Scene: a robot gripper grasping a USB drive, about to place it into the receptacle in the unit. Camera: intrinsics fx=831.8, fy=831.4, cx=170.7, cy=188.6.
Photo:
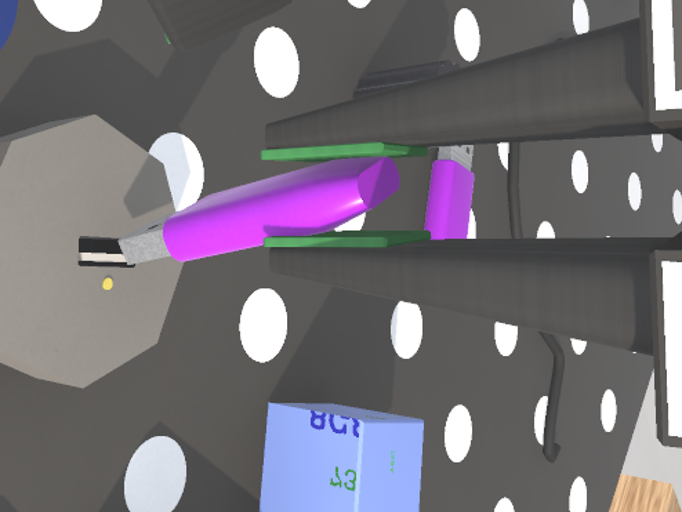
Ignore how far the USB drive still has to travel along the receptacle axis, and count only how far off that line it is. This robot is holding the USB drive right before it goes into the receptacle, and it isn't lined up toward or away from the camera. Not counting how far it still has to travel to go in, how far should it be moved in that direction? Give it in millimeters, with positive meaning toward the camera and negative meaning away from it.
+3.8 mm
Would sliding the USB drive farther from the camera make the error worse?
Yes
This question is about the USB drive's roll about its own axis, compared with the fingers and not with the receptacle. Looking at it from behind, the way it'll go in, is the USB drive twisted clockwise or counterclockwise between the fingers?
counterclockwise
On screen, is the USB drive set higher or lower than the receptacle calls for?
higher
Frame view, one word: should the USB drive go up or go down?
down
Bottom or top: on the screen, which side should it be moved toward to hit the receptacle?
bottom
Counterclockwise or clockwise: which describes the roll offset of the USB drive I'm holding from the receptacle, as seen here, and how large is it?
Counterclockwise, 25°.
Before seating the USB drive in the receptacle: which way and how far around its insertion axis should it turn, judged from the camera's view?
clockwise 25°
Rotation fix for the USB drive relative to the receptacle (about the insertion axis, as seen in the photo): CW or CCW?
CW
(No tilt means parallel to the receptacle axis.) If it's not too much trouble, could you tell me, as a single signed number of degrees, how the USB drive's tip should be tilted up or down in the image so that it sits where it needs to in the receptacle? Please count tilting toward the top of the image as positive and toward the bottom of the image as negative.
+9°
